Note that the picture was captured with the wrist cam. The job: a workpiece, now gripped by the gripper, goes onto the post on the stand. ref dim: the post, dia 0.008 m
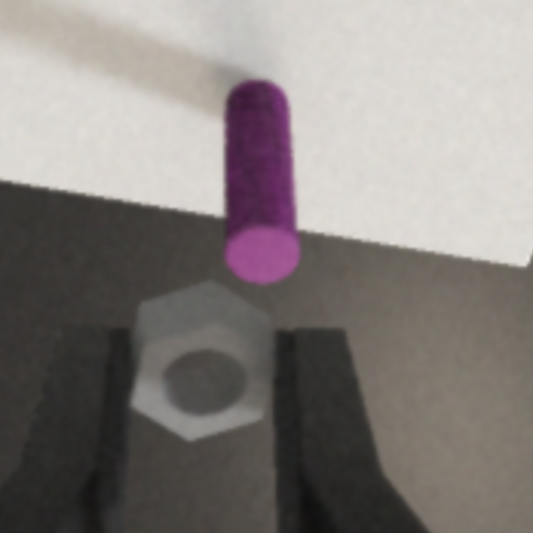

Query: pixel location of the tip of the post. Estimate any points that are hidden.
(262, 255)
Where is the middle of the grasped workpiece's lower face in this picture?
(198, 337)
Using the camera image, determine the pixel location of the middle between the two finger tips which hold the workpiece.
(202, 362)
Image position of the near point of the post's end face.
(262, 226)
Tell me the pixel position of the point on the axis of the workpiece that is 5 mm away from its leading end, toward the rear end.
(202, 370)
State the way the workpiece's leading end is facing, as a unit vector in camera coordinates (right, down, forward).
[-0.03, -0.52, 0.86]
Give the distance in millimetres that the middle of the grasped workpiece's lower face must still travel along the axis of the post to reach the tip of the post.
11.0 mm
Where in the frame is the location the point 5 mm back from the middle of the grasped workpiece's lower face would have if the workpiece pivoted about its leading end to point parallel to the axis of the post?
(197, 372)
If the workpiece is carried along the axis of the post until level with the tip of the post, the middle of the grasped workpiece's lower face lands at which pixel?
(200, 266)
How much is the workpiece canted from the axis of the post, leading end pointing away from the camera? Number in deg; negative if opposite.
2
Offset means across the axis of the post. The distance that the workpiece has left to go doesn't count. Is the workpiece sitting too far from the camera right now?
Yes
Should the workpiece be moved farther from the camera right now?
No
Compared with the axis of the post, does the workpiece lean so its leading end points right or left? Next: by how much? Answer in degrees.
5° left
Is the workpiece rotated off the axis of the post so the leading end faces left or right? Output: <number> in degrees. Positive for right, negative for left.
-5
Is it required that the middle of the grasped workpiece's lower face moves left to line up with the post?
no
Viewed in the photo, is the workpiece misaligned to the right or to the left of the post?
Left
